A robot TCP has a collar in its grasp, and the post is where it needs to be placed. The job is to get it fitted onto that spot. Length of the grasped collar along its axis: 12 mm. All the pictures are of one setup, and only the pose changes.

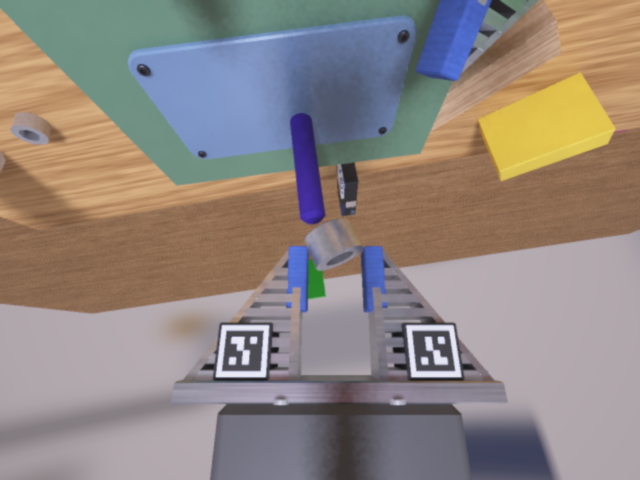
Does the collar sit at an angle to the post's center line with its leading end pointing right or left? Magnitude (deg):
17° left
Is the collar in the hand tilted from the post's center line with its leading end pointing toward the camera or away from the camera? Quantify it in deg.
1° toward
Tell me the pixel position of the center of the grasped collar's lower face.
(327, 231)

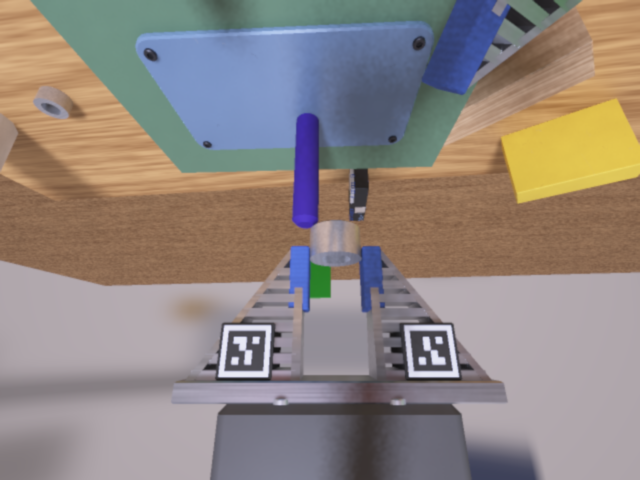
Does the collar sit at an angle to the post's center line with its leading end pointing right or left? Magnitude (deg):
0°
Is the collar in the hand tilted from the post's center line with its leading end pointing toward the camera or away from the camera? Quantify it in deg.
0°
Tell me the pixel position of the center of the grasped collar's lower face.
(335, 230)

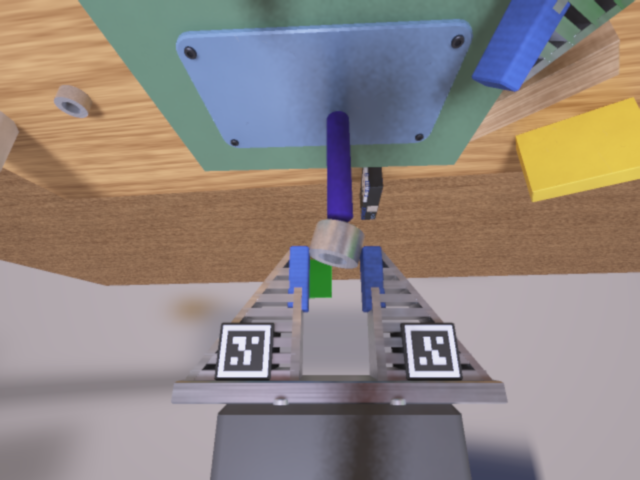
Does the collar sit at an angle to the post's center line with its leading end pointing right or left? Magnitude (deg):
16° right
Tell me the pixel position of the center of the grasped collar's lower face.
(340, 230)

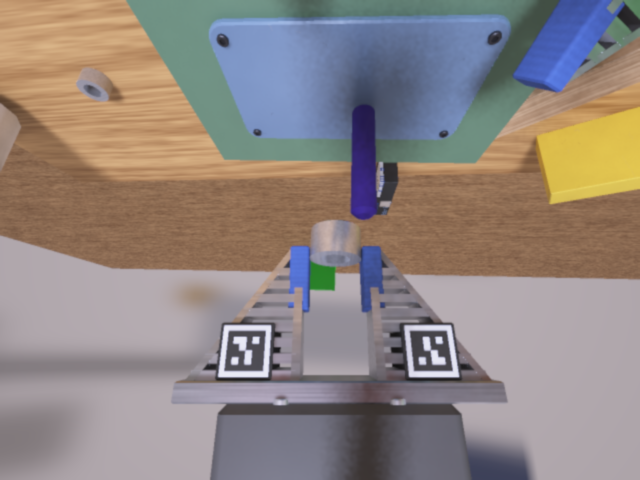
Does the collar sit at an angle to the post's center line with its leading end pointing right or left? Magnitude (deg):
0°
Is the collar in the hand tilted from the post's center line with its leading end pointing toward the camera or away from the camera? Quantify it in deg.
2° away
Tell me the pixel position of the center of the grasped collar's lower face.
(336, 230)

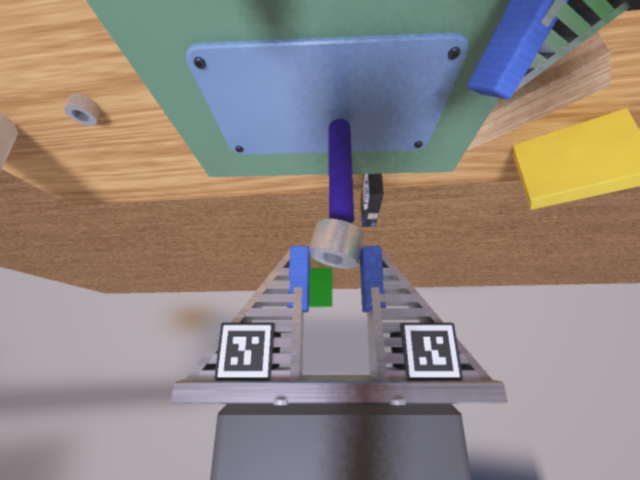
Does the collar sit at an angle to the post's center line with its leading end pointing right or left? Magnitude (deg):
15° right
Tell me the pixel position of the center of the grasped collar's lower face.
(340, 230)

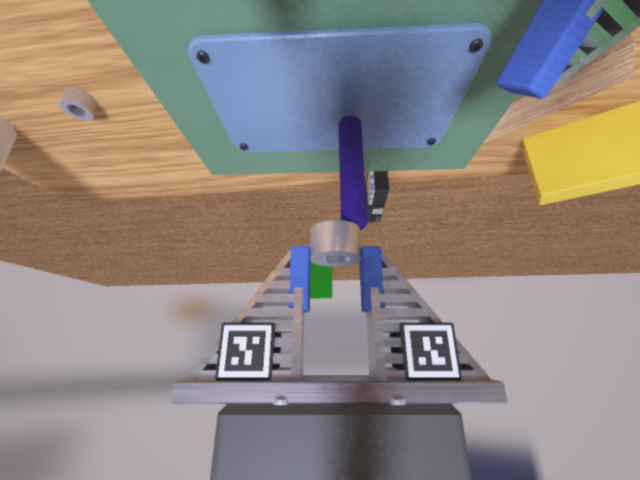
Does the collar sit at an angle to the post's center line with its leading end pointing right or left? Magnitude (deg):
0°
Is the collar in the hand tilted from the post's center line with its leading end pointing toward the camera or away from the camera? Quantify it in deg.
0°
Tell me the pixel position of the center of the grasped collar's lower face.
(335, 230)

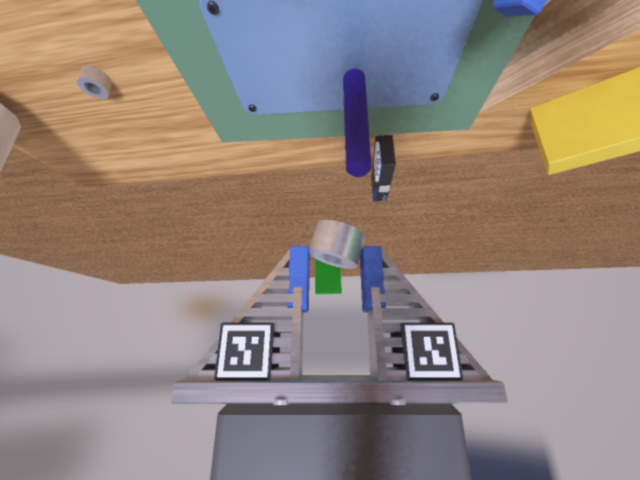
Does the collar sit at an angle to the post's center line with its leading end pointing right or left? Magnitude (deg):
18° right
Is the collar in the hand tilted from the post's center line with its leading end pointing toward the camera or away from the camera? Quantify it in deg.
0°
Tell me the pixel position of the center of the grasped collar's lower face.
(341, 230)

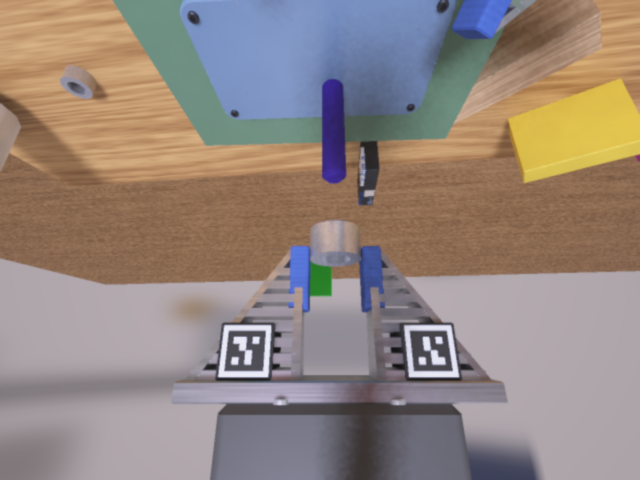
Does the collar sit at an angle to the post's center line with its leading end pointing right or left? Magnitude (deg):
0°
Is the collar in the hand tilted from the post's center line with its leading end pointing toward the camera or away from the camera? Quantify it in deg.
0°
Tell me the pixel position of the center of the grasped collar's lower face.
(335, 230)
